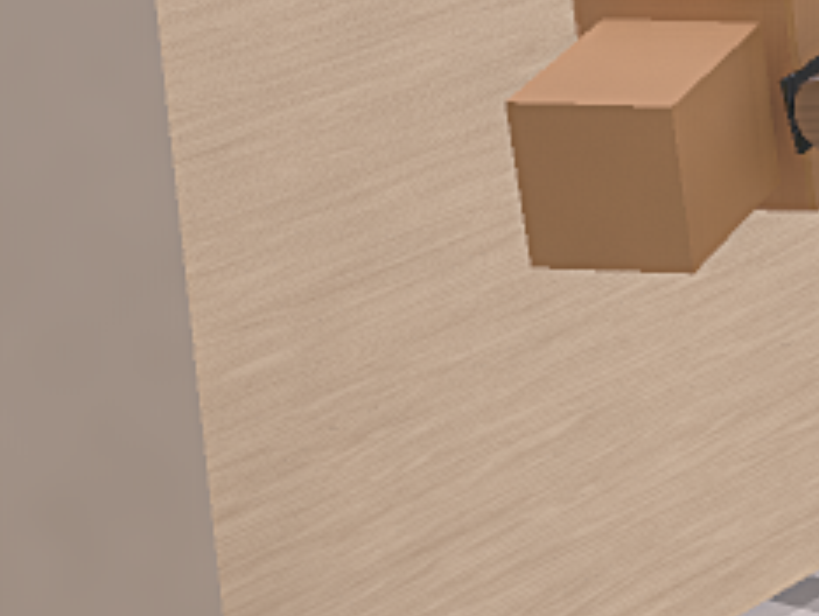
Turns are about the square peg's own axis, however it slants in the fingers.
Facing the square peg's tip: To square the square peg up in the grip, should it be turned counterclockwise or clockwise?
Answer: counterclockwise

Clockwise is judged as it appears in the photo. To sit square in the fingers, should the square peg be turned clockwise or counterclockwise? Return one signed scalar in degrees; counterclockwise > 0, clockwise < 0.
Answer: 8
